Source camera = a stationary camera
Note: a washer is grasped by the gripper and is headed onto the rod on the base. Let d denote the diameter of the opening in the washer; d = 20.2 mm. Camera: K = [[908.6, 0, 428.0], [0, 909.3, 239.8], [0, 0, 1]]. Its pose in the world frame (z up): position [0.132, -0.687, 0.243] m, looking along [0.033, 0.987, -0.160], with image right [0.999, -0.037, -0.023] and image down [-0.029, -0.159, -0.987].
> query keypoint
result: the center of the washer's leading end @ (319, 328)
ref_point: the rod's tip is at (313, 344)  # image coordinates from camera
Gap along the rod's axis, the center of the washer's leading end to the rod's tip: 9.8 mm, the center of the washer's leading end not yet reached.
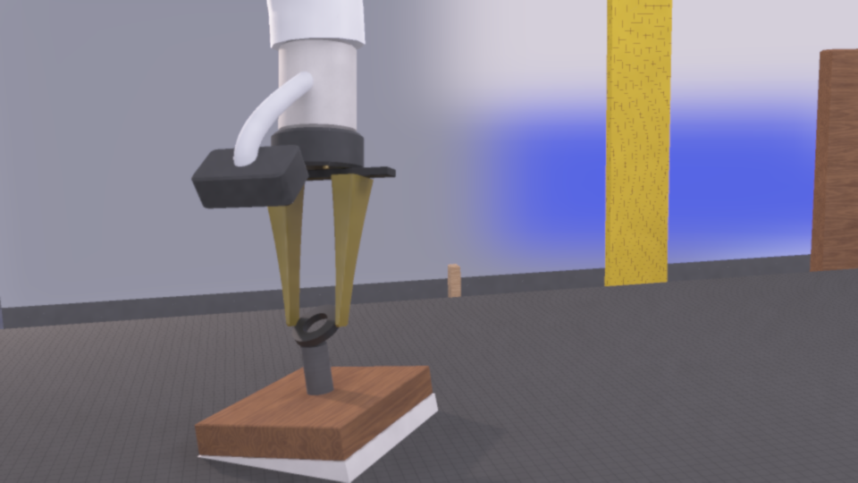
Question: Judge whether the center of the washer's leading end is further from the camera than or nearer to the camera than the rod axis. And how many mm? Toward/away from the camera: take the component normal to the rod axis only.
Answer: Hard to tell from this view: probably between 5.0 mm nearer and 10.0 mm further. A closer look or another angle would help.

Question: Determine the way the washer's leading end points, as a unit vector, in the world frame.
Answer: [0.40, 0.36, -0.84]

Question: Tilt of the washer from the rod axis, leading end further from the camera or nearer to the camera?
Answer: further

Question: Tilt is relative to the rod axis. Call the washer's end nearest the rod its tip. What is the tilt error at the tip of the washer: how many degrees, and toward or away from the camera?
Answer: 22.8° away from the camera

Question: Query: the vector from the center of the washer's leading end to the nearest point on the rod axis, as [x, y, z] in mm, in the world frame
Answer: [-4.6, -7.1, -0.1]

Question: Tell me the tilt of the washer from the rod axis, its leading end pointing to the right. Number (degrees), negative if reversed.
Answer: 21.0

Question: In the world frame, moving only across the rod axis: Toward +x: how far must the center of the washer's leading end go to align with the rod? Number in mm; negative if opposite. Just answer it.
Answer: -4.6

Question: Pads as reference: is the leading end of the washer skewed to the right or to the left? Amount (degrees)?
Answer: Can't tell exactly from this view: probably between 8.0 degrees right and 39.0 degrees right. I'd look again from closer, or from another side.

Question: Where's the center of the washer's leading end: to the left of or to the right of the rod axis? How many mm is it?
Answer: 5.4 mm right

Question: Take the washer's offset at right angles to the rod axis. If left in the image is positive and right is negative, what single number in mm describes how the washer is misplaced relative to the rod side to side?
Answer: -5.4 mm
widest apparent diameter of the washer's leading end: 53 px
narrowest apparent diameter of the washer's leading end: 27 px
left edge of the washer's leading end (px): (295, 340)
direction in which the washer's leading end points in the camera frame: [0.41, 0.76, 0.50]
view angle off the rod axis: 78.0 degrees
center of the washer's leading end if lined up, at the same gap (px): (311, 331)
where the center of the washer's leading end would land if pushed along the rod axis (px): (320, 341)
